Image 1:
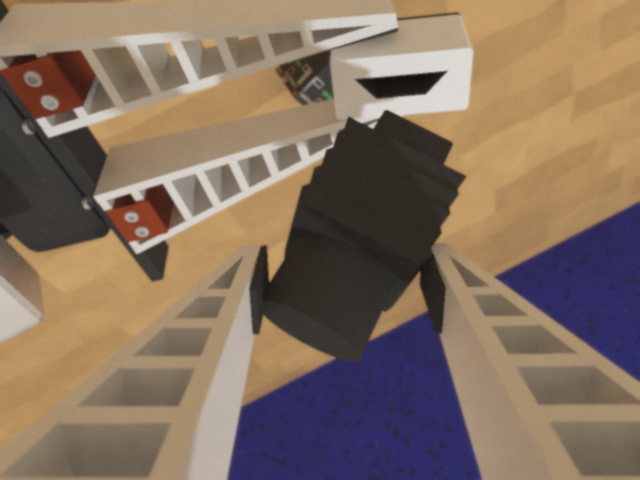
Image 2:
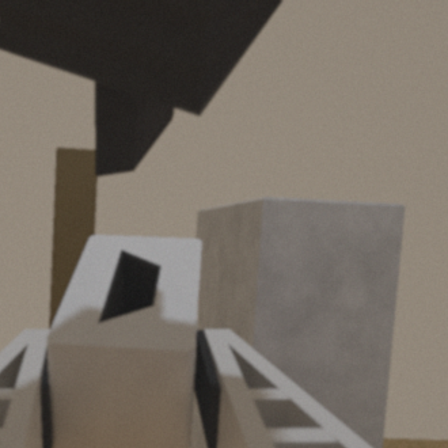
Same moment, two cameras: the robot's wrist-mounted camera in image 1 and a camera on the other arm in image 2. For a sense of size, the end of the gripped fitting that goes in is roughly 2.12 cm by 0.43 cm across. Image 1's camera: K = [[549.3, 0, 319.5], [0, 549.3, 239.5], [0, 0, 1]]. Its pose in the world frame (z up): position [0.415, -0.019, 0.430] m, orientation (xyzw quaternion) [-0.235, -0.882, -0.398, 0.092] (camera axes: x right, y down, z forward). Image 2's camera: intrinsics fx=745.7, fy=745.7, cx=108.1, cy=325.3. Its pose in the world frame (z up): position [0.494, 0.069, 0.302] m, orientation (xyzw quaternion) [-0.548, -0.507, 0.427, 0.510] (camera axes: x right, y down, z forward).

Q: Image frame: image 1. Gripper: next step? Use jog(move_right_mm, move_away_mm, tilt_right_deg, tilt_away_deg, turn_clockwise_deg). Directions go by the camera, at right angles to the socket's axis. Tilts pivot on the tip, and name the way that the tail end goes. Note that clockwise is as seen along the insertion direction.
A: jog(-2.6, -1.0, 26, -1, -20)
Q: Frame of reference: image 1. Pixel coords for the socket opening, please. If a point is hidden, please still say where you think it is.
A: (401, 86)
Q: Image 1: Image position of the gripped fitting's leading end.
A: (417, 130)
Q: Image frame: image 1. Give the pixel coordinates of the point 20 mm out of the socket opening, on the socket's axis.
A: (406, 123)
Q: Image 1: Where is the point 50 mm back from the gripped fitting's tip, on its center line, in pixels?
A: (343, 266)
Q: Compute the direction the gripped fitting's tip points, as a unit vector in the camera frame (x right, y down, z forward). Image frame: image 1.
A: [0.44, -0.73, 0.52]
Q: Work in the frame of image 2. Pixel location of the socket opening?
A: (134, 283)
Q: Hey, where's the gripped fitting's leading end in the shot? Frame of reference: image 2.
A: (141, 141)
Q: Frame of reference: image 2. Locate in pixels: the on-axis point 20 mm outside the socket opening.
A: (134, 162)
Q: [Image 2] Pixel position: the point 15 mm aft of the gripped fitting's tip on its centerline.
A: (146, 53)
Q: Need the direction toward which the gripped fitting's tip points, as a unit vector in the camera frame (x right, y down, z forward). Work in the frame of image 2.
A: [-0.01, 0.59, 0.81]
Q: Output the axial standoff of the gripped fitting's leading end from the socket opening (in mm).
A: 22.6 mm
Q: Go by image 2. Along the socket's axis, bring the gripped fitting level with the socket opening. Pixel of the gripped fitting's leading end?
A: (140, 277)
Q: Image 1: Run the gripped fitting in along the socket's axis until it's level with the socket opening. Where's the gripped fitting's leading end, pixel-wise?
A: (409, 87)
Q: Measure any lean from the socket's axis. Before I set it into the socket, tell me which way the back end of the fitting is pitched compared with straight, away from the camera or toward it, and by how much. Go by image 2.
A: Toward the camera by 26°
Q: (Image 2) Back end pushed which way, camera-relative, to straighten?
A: Away from the camera.
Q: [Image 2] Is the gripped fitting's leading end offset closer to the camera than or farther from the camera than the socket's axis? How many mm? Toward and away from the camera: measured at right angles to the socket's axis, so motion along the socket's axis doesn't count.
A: farther, 2.6 mm
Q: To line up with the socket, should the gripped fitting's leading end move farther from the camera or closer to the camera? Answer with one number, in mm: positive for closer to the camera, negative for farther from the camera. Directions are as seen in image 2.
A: 2.6
